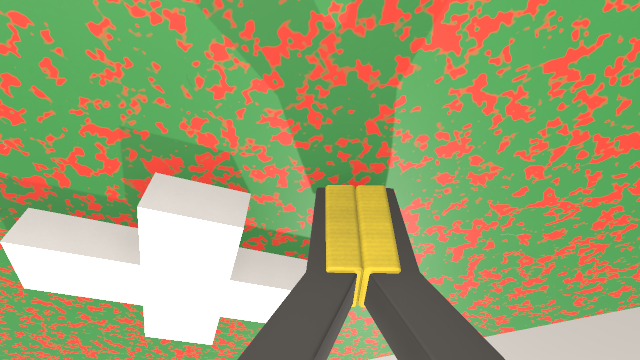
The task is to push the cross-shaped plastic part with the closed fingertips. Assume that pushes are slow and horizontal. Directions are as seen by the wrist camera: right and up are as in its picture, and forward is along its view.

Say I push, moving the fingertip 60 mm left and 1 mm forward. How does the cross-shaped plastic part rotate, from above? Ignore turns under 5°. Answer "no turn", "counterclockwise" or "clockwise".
counterclockwise

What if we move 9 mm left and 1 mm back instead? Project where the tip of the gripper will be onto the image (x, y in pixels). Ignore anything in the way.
(323, 206)
